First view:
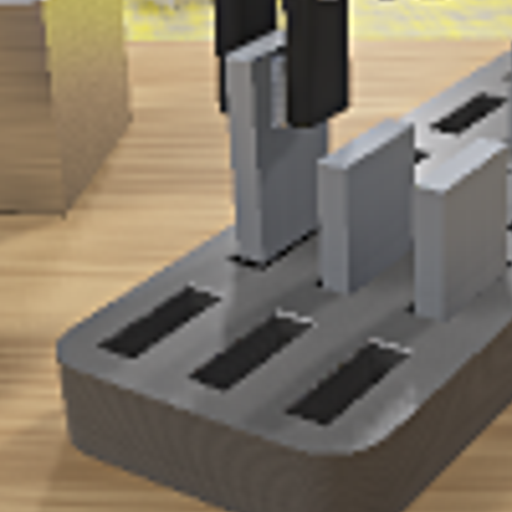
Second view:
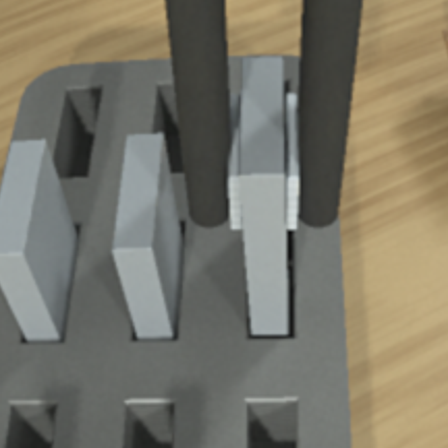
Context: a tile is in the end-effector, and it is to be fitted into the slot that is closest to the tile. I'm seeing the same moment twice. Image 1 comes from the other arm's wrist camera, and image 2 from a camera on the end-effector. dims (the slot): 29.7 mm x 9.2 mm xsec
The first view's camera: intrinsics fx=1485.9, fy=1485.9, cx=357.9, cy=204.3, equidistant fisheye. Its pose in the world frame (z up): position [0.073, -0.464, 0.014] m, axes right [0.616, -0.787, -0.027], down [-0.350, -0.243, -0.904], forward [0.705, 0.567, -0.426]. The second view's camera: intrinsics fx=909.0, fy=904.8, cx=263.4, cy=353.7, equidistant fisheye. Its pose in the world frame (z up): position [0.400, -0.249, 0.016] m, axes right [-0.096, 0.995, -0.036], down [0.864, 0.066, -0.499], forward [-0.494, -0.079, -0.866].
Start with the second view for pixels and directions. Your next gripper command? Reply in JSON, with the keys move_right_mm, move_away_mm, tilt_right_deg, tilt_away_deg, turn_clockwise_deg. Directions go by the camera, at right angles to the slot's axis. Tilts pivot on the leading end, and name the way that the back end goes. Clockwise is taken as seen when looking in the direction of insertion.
{"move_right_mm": 0.3, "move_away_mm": 0.6, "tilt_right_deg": 0, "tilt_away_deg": 0, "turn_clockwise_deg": 0}
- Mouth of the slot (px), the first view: x=284, y=238
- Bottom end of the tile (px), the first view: x=286, y=236
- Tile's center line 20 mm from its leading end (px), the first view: x=282, y=154
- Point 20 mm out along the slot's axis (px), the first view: x=279, y=156
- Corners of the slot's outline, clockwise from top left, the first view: x=228, y=259, x=304, y=209, x=337, y=217, x=262, y=269
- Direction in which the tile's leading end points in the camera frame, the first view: [0.03, 0.91, 0.42]
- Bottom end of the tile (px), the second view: x=269, y=276
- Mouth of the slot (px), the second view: x=270, y=274
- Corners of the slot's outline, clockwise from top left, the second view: x=249, y=218, x=292, y=217, x=294, y=337, x=247, y=337
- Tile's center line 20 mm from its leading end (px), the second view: x=266, y=214
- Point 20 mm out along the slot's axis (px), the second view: x=267, y=212
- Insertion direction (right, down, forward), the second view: [0.04, 0.50, 0.87]
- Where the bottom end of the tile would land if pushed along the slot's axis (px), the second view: x=269, y=277
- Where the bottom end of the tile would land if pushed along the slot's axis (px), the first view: x=286, y=237
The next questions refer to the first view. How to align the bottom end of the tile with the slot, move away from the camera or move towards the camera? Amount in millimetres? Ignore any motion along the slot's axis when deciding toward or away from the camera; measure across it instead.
0 mm
